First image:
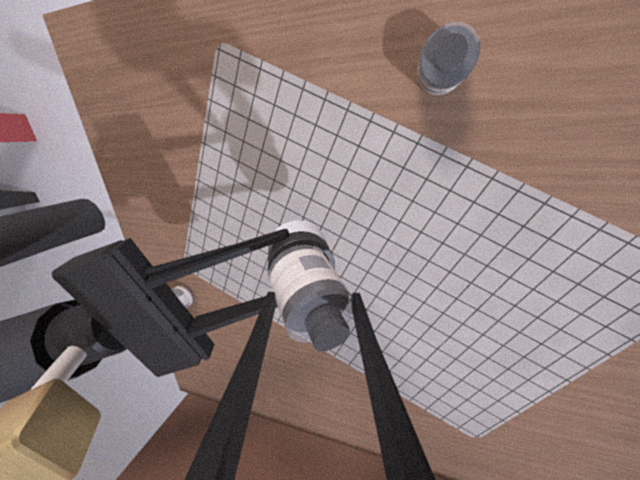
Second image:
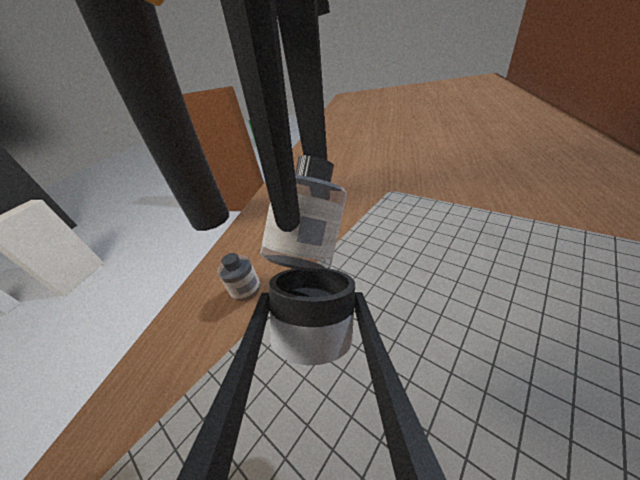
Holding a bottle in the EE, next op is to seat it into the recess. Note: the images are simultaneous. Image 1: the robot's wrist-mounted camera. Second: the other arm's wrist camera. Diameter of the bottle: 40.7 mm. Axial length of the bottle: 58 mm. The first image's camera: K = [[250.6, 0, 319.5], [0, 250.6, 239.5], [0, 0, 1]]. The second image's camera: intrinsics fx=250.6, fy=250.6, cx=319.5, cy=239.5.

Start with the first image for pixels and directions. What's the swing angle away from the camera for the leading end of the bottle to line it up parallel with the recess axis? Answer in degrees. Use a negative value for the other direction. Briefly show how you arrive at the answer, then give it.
If it were straight, the bottle would be seen about 32° from end-on
It's seen about 42° from end-on
Its rear end leans 42 - 32 = 10° away from the camera, so its leading end points toward the camera
Final answer: 10
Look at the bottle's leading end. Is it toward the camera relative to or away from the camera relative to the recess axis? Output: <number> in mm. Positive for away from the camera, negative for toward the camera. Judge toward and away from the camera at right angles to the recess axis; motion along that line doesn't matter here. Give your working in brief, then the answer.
The first image: leading end at (297, 268), recess at (302, 270)
The second image: leading end at (295, 262), recess at (312, 280)
Let g be the gap along the axis, d the offset away from the first image's camera, and s the offset to the right in the first image
s ≈ -3.1 mm
In the first image it looks -1.7 mm out along the axis: 0.54 g + 0.84 d + 0.01 s = -1.7
In the second image it looks 10.2 mm out along the axis: 0.92 g - 0.07 d + 0.37 s = 10.2
Solving: g = 11.6 mm, d = -9.5 mm
Final answer: -9.5
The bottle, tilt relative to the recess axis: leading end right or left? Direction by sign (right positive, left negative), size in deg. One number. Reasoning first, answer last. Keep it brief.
Leading end at (297, 268)
50 mm back along its center line: (326, 325)
If it were straight, that would be at (307, 320)
The difference has a component of 17.8 px right
At about 1.94 px/mm, that's 17.8 / 1.94 = 9.2 mm
Its rear end leans asin(9.2 / 50) = 11° that way, so its leading end points left
Final answer: -11
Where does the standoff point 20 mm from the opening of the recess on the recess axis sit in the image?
(305, 285)
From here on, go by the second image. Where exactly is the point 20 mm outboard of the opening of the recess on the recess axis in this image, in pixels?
(313, 247)
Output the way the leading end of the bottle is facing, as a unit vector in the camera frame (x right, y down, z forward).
[-0.21, 0.98, 0.07]
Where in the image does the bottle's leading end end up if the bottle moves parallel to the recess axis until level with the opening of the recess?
(295, 281)
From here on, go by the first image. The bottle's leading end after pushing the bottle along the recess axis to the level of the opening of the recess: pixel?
(296, 260)
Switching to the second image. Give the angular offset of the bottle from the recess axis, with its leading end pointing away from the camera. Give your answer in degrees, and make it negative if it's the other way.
-8
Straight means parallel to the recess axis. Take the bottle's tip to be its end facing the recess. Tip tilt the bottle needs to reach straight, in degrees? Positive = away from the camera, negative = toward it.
+8°
